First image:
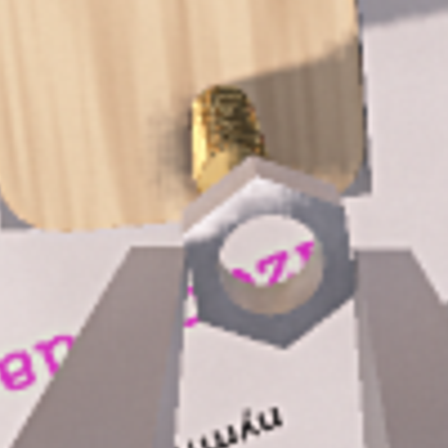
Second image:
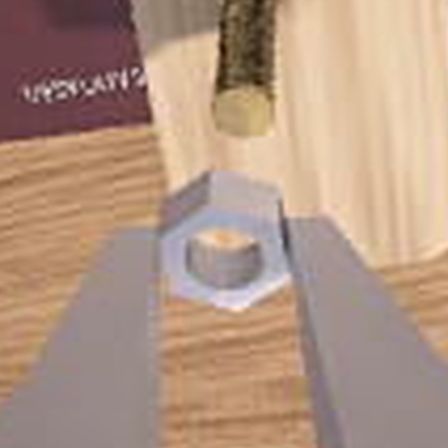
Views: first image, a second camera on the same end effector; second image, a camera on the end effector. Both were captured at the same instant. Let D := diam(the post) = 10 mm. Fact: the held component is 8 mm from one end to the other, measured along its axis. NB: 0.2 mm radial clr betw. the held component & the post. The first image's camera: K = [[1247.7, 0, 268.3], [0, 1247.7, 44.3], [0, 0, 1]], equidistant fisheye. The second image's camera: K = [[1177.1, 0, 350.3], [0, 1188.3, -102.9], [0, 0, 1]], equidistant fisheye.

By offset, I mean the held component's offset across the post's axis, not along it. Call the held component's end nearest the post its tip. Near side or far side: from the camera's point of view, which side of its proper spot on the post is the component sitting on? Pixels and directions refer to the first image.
Near side
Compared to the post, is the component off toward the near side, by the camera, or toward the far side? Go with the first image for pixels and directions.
Toward the near side, 0.9 mm.
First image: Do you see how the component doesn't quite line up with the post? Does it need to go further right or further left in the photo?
It needs to go further left.
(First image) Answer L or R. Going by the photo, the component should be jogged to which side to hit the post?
L
